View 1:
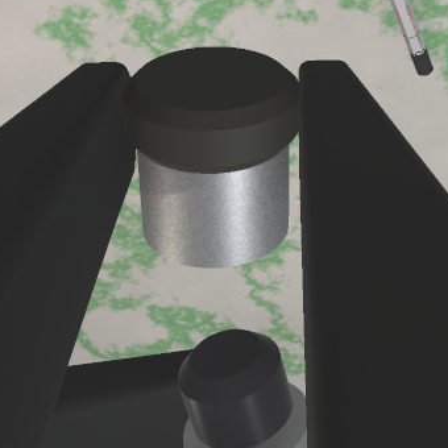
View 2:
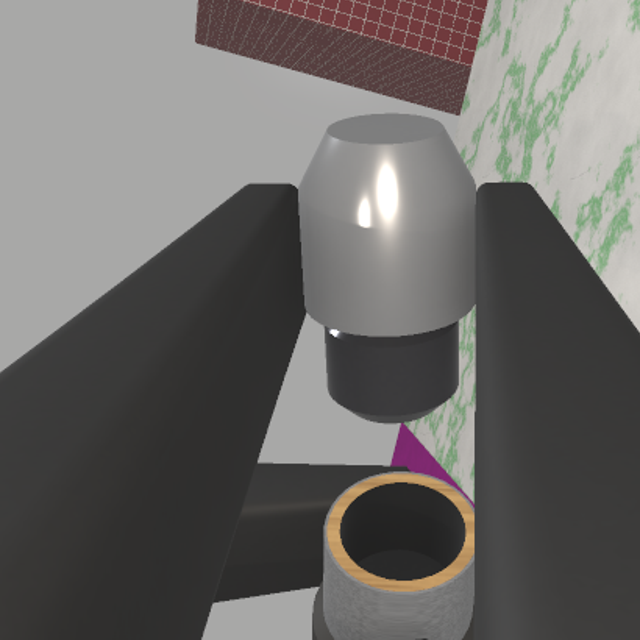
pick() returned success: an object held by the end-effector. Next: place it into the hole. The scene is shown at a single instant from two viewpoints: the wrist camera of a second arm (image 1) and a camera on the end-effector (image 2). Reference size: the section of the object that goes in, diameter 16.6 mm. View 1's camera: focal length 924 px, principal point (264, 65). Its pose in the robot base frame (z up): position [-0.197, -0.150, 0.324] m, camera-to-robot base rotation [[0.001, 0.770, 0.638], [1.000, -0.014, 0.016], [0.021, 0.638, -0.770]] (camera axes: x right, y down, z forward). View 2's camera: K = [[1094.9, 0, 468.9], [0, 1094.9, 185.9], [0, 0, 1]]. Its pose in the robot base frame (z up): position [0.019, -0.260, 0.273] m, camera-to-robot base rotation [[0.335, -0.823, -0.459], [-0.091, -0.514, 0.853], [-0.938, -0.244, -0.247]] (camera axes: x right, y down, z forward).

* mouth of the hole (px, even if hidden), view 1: (216, 223)
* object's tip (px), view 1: (225, 353)
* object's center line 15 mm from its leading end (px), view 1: (247, 427)
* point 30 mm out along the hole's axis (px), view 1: (221, 380)
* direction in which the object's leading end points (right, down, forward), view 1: [-0.23, -0.91, -0.35]
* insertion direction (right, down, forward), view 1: [-0.01, -0.91, -0.41]
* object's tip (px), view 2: (394, 400)
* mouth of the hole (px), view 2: (403, 529)
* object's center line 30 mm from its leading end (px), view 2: (386, 174)
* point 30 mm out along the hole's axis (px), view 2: (414, 358)
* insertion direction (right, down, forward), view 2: [-0.08, 0.86, 0.51]
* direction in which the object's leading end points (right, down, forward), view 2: [0.01, 0.95, 0.31]
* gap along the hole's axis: 22.6 mm
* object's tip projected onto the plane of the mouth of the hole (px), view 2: (387, 524)
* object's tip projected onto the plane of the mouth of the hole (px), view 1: (221, 231)
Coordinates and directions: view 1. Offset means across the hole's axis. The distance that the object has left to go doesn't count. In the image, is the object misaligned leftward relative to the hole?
No
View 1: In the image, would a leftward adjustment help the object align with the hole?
Yes
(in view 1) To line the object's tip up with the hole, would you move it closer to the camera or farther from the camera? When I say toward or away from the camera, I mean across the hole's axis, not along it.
farther
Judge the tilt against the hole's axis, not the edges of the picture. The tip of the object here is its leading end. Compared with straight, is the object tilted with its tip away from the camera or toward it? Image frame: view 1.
It's tilted with its tip away from the camera.
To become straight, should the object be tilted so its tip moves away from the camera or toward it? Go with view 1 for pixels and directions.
It should be tilted so its tip moves toward the camera.
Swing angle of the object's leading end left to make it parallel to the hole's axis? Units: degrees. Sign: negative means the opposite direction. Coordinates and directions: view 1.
-13
